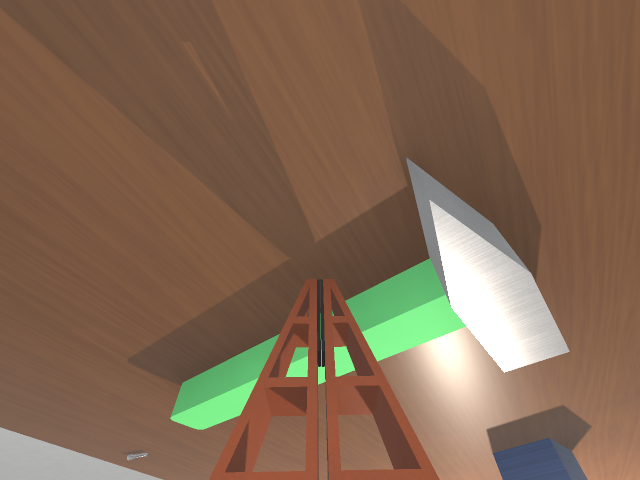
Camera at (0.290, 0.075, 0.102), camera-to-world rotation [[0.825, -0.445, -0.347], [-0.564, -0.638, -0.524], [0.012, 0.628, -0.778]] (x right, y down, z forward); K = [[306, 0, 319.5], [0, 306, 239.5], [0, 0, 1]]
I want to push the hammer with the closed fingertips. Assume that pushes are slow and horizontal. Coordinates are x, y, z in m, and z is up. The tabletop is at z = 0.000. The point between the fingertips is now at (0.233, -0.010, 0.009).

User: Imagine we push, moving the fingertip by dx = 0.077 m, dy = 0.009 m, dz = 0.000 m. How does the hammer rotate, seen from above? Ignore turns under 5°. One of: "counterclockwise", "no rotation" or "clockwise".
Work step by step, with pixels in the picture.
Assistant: The push goes from (320, 287) to (490, 186).
In the picture, it goes mostly right.
The center of mass is at (463, 297). Projected to the push's height, it's at (460, 289).
The push's line passes above the center of mass.
Pushing right, above the center of mass, turns it clockwise.
Answer: clockwise

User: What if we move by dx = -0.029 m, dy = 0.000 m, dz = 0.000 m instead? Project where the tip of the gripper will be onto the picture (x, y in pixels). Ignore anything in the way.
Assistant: (270, 311)

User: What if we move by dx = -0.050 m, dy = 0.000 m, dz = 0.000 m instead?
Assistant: (237, 327)

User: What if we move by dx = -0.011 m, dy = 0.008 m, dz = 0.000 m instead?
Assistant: (289, 286)

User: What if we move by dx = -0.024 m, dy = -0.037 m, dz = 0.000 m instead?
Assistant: (322, 344)
